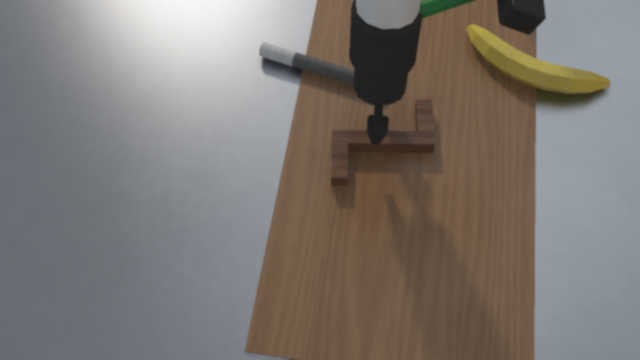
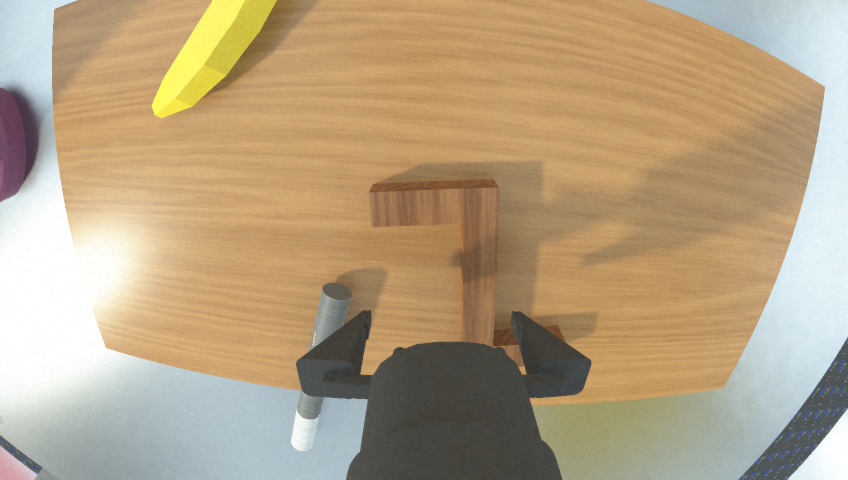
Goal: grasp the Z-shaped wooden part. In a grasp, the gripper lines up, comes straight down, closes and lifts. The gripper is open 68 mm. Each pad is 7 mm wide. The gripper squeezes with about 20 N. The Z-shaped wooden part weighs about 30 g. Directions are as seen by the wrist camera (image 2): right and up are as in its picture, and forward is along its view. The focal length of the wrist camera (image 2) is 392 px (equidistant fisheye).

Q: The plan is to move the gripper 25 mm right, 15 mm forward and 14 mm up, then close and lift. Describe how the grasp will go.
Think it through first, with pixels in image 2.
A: Open fingertips: (422, 283) and (549, 283)
Their height above the table: 8 mm
Way in: clear.
The fingers overlap it by 8 mm from their tips.
Width at the pads: 16 mm
Once gripped, the pads press on it head-on.
Weight: about 30 g
Center of mass: (477, 283), 1 mm horizontally from the middle of where it's gripped
The pads can hold that.
Answer: It's held firmly, and lifts cleanly.
